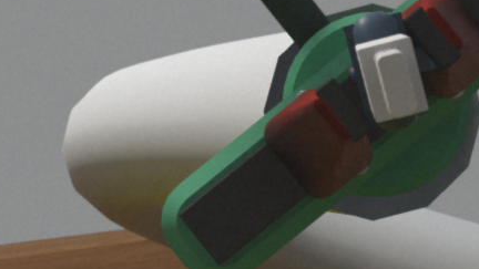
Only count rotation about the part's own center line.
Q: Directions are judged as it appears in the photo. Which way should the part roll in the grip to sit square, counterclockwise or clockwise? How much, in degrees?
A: Counterclockwise, 25°

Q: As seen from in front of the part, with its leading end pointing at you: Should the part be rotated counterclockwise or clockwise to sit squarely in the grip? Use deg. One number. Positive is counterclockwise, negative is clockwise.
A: 25
